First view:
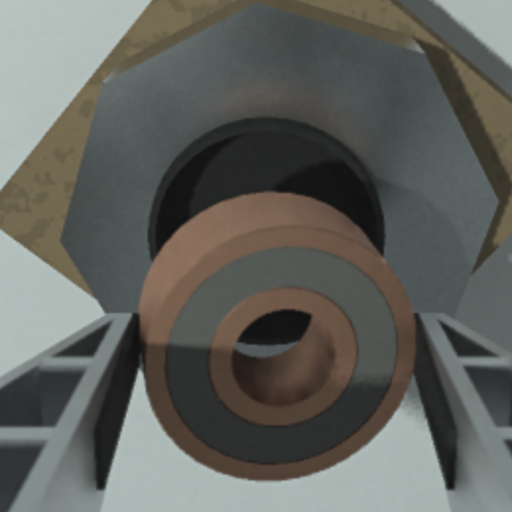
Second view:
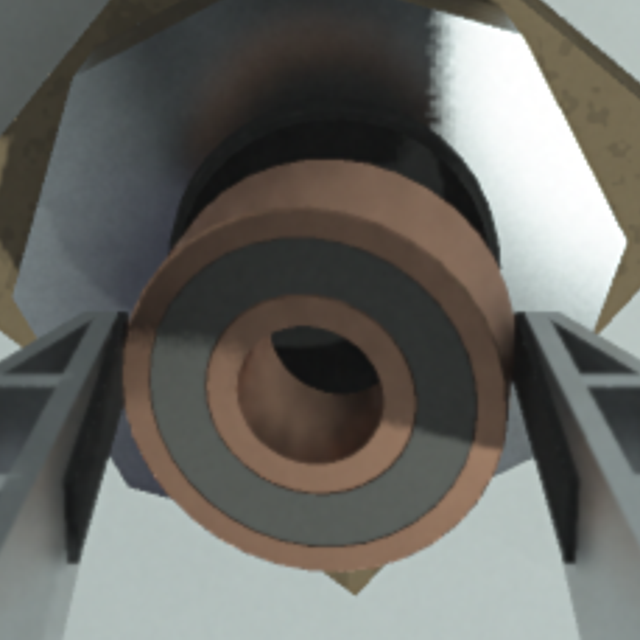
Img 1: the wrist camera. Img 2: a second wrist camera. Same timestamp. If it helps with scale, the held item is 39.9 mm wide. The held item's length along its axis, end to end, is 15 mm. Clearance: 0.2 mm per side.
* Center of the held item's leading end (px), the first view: (265, 312)
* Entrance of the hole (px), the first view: (266, 238)
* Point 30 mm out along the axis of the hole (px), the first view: (264, 311)
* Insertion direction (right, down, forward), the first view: [0.00, -0.25, 0.97]
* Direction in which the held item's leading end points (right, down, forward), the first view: [-0.18, -0.23, 0.96]
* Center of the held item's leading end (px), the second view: (335, 331)
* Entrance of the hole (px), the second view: (334, 270)
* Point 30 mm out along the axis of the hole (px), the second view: (336, 374)
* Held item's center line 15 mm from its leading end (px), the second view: (310, 394)
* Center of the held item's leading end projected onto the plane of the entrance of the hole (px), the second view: (333, 250)
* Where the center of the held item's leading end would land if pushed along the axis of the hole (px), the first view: (267, 252)
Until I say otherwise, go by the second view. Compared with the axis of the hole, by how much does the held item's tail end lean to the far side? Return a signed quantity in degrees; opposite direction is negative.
0.6
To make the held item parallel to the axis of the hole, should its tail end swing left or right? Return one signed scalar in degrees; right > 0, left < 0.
10.3
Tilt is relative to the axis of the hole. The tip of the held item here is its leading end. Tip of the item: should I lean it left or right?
Left.
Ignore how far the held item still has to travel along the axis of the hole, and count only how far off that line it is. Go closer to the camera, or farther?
Farther.
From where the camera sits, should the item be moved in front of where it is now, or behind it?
behind
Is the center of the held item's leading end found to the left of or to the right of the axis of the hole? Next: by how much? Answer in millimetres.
0.0 mm
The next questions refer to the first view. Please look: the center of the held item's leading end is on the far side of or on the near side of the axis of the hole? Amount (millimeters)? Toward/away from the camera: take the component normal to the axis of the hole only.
Far side, 2.7 mm
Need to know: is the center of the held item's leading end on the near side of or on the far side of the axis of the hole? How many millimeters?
Far side, 2.7 mm
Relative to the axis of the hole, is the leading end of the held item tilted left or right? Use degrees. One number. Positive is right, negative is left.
-10.2
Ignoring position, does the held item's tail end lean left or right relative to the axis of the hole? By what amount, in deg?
Right, 10.2 degrees
